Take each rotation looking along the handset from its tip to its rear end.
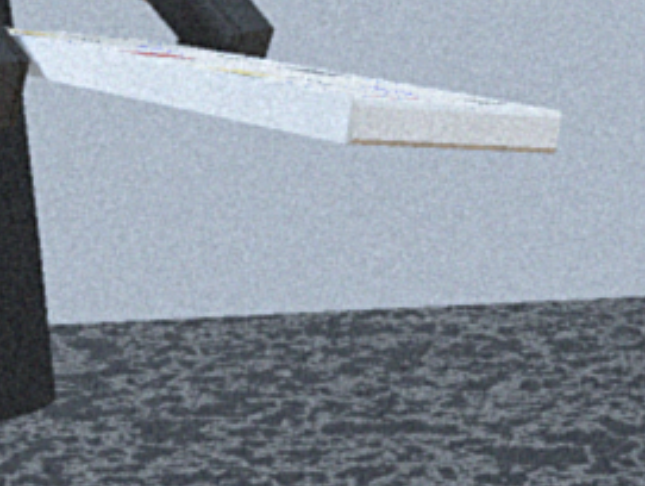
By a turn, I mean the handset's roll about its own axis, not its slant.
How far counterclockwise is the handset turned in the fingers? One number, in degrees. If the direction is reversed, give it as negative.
-10
